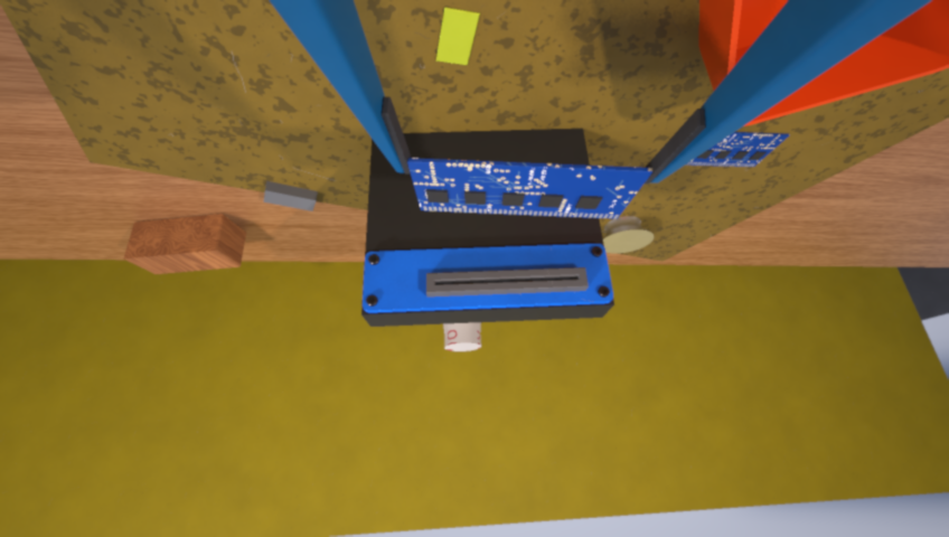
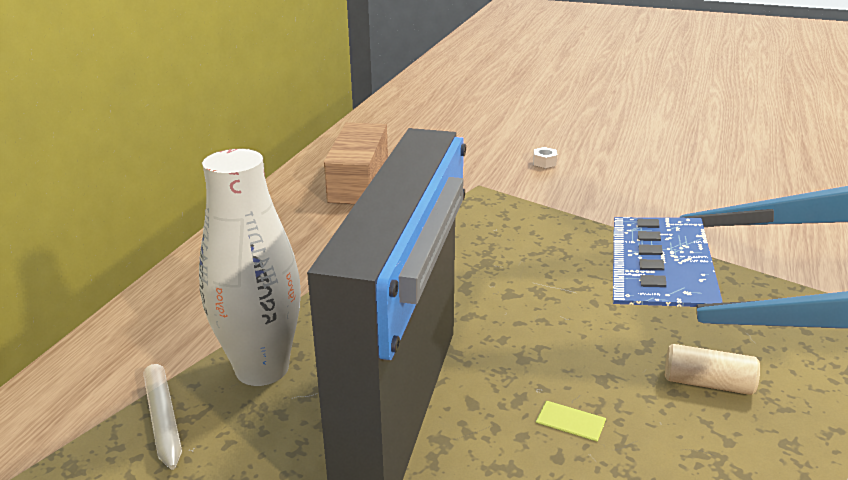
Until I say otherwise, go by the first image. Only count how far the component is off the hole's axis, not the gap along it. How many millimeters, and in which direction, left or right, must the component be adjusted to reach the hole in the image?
1 mm, right
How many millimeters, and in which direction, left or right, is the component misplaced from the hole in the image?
1 mm, left
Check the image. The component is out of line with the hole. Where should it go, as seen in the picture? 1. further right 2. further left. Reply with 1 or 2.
1
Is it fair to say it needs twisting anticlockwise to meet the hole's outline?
Yes
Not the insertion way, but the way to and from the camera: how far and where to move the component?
1 mm closer to the camera
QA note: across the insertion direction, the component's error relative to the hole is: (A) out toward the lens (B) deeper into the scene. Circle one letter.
B
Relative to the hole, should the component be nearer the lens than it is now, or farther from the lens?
Nearer
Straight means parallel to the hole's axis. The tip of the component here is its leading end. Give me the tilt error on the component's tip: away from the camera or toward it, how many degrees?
Away from the camera, 6°
